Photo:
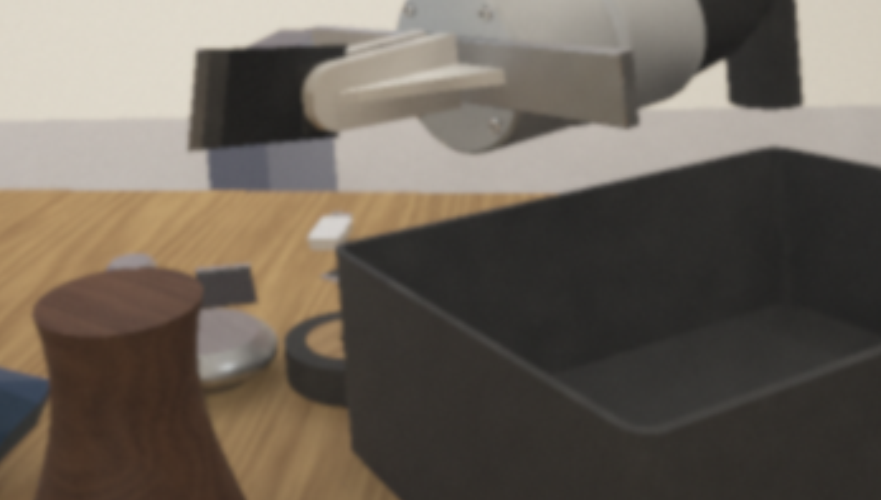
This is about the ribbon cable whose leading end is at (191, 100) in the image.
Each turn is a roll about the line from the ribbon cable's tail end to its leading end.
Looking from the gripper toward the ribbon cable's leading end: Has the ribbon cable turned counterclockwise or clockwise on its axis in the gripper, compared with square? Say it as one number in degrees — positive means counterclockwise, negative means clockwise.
8
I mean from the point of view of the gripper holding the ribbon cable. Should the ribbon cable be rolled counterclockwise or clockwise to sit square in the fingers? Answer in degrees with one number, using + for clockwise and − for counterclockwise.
8
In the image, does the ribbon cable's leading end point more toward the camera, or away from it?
Toward
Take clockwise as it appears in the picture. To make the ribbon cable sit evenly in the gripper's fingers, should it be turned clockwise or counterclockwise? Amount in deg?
Counterclockwise, 8 degrees
